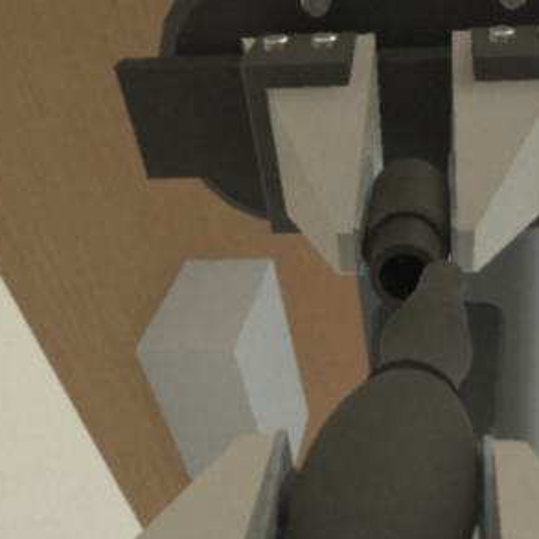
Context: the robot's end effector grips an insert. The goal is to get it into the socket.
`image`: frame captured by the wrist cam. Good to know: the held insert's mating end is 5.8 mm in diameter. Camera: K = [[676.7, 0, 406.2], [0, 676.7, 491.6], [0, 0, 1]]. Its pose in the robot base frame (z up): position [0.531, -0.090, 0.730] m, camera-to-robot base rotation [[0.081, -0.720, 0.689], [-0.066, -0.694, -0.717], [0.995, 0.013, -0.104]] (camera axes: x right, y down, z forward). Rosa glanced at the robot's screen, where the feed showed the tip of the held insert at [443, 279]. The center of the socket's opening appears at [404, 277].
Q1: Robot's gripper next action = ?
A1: Swing the insert's tail end 8° right, pivoting on its tip. Move the insert 5.0 mm left. Then slide it straight in.
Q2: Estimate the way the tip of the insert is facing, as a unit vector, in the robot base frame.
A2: [1.00, -0.01, 0.08]
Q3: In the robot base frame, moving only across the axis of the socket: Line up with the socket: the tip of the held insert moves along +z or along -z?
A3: -z
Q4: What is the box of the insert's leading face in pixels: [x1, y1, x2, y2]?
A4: [421, 258, 466, 300]
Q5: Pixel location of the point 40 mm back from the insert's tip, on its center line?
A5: [384, 513]
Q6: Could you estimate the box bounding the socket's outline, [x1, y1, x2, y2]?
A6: [379, 253, 429, 300]
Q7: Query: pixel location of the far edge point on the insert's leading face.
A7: [442, 300]
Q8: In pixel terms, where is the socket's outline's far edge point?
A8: [404, 300]
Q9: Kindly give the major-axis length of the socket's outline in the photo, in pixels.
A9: 51 px
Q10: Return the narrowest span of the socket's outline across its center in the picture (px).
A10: 46 px
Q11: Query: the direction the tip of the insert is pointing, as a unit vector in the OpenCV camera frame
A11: [0.16, -0.71, 0.69]
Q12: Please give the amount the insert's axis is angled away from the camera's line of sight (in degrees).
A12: 29°
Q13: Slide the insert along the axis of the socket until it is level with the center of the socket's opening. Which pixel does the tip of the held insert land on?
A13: [443, 277]
